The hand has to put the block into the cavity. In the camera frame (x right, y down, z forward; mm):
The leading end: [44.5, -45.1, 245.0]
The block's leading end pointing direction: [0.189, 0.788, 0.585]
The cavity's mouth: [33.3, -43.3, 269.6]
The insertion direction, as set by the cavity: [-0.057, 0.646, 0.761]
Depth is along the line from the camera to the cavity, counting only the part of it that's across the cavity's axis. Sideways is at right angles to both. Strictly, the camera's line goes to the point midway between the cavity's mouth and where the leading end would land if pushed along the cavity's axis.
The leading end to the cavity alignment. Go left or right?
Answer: left

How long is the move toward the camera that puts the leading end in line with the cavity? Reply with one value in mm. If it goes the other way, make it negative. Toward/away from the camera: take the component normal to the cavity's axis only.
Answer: -11.9

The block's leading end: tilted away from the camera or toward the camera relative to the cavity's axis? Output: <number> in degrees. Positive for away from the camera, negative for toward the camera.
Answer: -9.6

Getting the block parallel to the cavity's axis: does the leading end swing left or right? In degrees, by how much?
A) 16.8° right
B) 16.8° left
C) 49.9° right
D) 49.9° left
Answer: B
